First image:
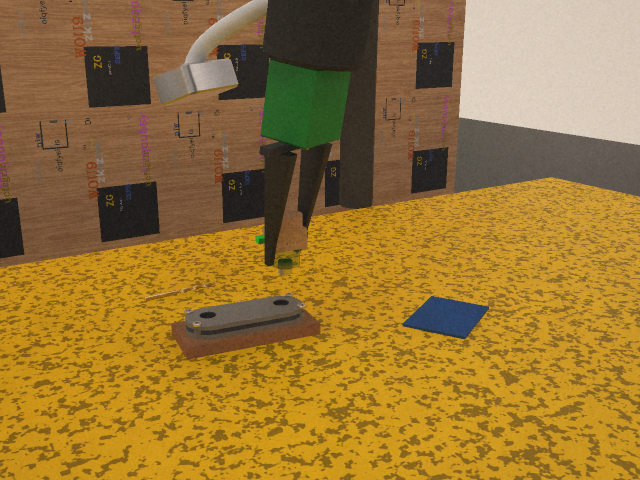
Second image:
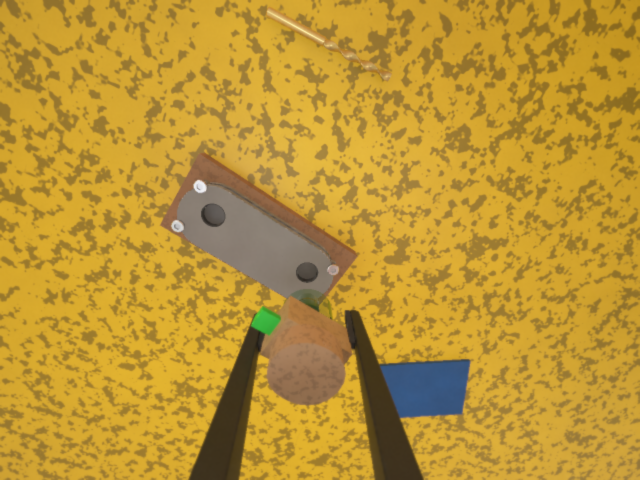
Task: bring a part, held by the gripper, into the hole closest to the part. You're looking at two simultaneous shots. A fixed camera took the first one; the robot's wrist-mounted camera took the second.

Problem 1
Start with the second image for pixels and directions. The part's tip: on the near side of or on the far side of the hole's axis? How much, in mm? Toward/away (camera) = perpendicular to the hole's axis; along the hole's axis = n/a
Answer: 4.4 mm to the far side
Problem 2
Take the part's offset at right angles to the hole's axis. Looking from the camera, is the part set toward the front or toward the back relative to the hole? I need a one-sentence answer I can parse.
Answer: It is set toward the back.
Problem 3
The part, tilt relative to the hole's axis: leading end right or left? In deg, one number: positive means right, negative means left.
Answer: 0.0
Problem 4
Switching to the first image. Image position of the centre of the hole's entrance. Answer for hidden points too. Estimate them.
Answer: (281, 302)
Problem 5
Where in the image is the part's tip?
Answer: (285, 273)
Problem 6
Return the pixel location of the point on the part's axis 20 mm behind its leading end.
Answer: (285, 249)
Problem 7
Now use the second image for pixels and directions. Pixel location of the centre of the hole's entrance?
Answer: (307, 272)
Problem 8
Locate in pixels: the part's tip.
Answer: (307, 302)
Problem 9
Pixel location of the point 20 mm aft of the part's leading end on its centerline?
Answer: (306, 326)
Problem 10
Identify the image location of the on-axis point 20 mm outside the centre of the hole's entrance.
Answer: (306, 289)
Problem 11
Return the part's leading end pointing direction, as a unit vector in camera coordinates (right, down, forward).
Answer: [-0.04, -0.32, 0.95]
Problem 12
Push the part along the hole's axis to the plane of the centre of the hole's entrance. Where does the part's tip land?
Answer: (307, 279)
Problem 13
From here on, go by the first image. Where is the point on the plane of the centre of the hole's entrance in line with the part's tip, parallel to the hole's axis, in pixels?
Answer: (285, 303)
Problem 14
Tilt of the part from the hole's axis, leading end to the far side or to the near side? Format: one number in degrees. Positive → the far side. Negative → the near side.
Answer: 0.0
